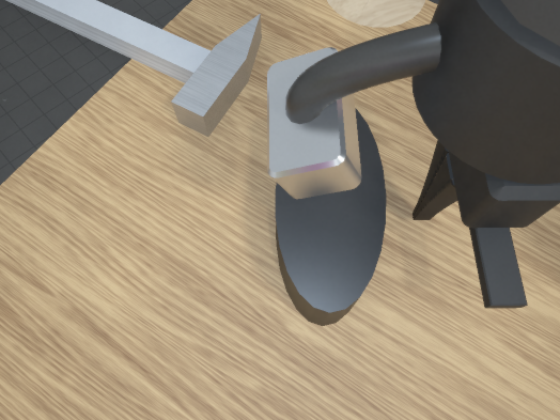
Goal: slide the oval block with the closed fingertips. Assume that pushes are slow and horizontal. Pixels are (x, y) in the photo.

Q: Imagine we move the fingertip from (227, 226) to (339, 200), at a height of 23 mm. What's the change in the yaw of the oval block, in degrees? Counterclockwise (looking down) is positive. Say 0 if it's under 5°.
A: 0
